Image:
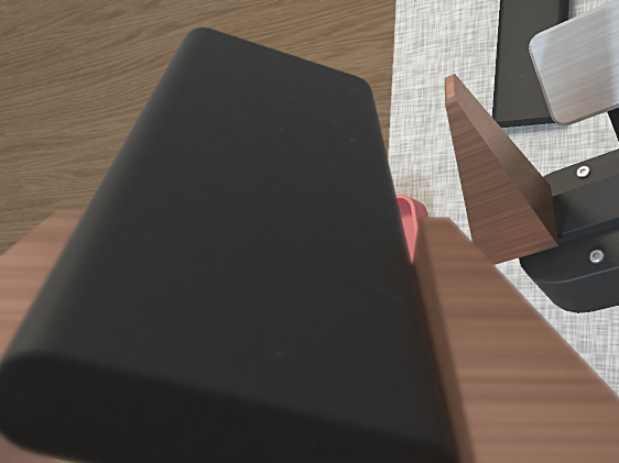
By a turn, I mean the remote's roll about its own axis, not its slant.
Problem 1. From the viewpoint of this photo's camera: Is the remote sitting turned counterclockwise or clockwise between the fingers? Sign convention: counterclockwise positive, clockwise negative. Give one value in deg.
-17
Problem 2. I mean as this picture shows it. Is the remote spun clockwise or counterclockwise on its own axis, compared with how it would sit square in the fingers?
clockwise
